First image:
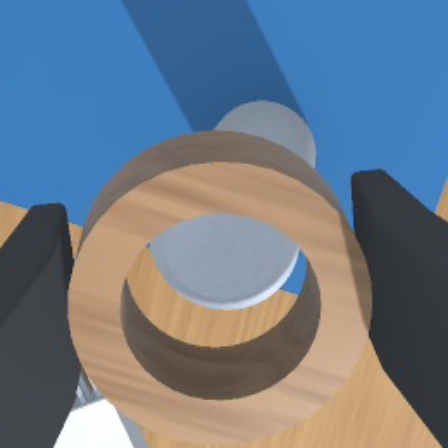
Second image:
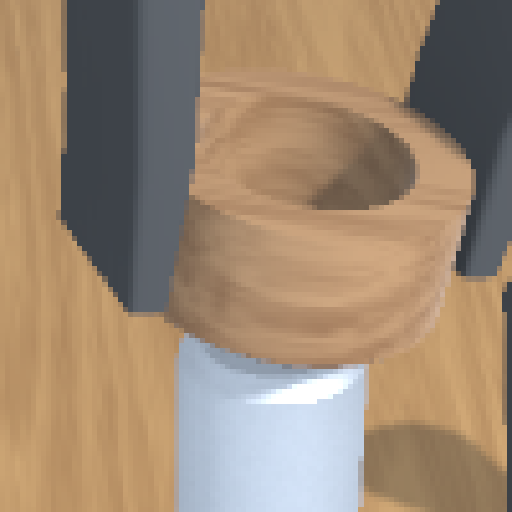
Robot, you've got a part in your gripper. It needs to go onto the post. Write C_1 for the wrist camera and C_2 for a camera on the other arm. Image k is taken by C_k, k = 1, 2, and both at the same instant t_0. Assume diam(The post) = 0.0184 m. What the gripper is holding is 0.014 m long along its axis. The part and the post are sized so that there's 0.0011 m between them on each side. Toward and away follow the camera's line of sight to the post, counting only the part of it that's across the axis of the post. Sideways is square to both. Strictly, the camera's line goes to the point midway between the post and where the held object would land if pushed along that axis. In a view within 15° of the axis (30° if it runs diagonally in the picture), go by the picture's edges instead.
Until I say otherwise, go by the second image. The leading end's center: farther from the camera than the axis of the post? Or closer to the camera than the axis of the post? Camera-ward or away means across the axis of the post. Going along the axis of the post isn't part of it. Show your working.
The second image: leading end at (279, 275), post at (272, 336)
The first image: leading end at (216, 264), post at (222, 241)
Let g be the gap along the axis, d the offset away from the second image's camera, and s the offset to the right in the second image
s ≈ 0.4 mm
In the second image it looks 5.8 mm out along the axis: 0.85 g + 0.52 d = 5.8
In the first image it looks 2.6 mm out along the axis: 0.26 g - 0.96 d - 0.04 s = 2.6
Solving: g = 7.3 mm, d = -0.8 mm
So: closer
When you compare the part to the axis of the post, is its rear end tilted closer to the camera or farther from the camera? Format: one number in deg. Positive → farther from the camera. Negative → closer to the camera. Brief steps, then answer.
If it were straight, the part would be seen about 60° from end-on
It's seen about 59° from end-on
Its rear end leans 60 - 59 = 1° closer to the camera, so its leading end points farther from the camera
So: -1
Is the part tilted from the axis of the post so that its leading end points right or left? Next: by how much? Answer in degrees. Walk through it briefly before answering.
Leading end at (279, 275)
10 mm back along its center line: (300, 185)
If it were straight, that would be at (281, 182)
The difference has a component of 18.6 px right
At about 10.83 px/mm, that's 18.6 / 10.83 = 1.7 mm
Its rear end leans asin(1.7 / 10) = 10° that way, so its leading end points left
So: left, 10°
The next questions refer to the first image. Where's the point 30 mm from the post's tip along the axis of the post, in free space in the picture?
(187, 317)
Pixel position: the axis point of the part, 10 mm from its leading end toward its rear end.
(219, 296)
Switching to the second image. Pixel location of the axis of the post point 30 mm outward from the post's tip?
(280, 53)
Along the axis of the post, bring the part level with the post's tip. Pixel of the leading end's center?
(277, 340)
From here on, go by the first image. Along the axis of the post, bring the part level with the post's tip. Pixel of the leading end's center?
(223, 248)
